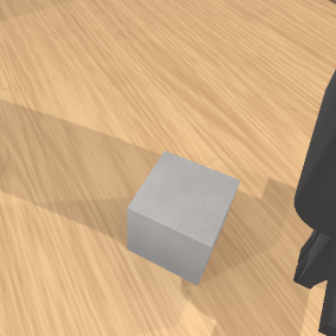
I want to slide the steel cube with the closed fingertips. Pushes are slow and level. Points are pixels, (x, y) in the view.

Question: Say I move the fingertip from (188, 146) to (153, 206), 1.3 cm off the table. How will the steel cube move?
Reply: It slides, and turns counterclockwise by about 45° (seen from above).
